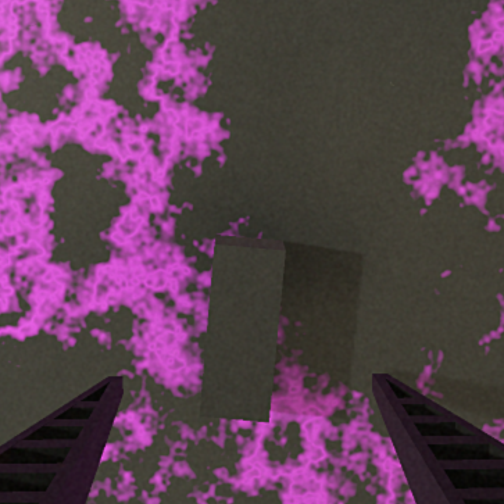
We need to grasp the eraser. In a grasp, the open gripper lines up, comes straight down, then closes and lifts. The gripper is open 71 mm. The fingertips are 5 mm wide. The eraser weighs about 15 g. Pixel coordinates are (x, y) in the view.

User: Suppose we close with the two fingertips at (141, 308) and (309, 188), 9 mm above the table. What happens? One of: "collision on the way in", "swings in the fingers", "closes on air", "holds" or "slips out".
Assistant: slips out
